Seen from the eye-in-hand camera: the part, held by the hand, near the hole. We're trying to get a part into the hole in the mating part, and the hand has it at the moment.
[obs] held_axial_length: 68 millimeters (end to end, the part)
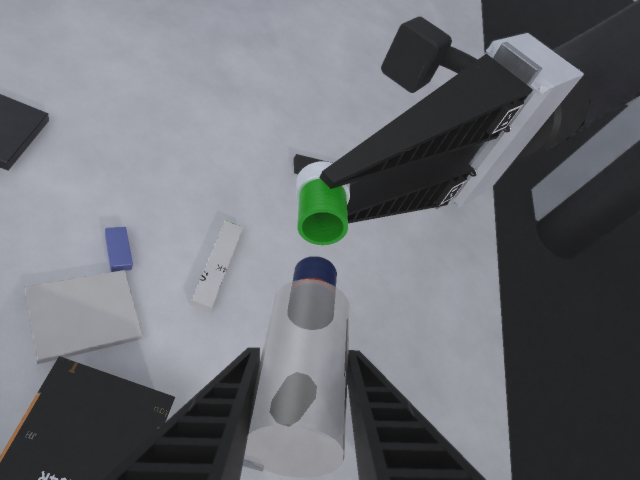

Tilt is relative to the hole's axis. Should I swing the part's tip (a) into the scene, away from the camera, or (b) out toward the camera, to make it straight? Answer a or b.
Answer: b

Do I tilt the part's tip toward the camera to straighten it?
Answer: Yes.

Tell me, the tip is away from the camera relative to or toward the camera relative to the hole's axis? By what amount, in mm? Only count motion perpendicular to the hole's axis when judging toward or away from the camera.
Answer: 2.6 mm toward

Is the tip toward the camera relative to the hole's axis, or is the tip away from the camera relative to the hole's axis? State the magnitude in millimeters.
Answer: 2.6 mm toward

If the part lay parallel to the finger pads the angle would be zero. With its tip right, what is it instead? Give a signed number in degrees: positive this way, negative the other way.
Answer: +4

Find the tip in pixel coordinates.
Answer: (315, 271)

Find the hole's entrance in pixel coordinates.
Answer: (322, 227)

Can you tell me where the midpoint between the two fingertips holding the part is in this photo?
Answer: (303, 359)

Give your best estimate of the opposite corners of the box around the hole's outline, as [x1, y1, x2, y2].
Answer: [301, 212, 343, 242]

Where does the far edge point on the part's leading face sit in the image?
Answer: (315, 286)

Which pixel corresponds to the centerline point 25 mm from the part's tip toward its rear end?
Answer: (309, 323)

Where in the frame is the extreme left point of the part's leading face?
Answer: (295, 270)

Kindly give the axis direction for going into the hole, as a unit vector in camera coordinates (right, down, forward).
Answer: [0.01, -0.71, 0.71]

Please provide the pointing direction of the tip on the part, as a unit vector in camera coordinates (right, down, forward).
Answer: [0.08, -0.62, 0.78]

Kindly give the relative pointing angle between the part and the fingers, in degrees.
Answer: 27

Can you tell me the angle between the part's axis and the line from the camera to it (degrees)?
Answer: 43

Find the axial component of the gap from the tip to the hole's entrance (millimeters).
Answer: 25.7

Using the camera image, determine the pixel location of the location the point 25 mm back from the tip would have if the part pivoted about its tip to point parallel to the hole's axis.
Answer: (315, 329)

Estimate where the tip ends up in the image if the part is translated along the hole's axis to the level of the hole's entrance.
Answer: (316, 222)
